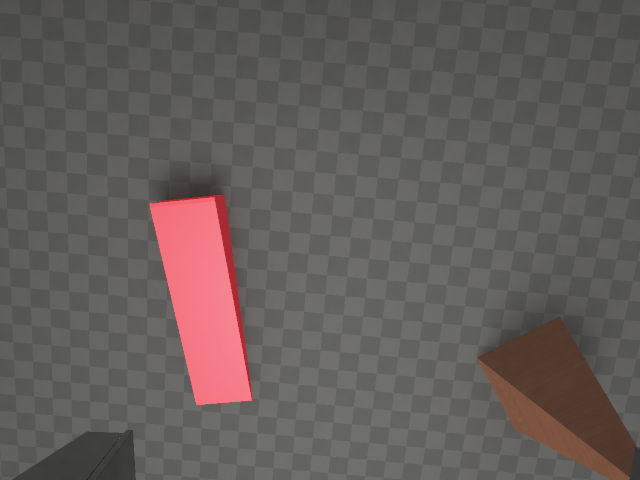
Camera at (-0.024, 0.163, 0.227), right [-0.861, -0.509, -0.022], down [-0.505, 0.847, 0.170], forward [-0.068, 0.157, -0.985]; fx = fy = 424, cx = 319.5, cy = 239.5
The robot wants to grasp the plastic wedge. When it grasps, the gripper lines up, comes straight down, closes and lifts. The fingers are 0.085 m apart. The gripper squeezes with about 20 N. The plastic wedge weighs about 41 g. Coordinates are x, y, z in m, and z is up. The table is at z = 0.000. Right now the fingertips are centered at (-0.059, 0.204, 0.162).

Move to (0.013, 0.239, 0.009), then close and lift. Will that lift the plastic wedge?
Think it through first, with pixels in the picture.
Open fingertips: (116, 253) and (276, 257)
Their height above the table: 0.009 m
Way in: clear.
The fingers overlap it by 0.009 m from their tips.
Width at the pads: 0.033 m
Once gripped, the pads press on it about 5° from head-on.
Weight: about 41 g
Center of mass: (203, 280), 0.014 m horizontally from the middle of where it's gripped
The pads can hold that.
Answer: Yes
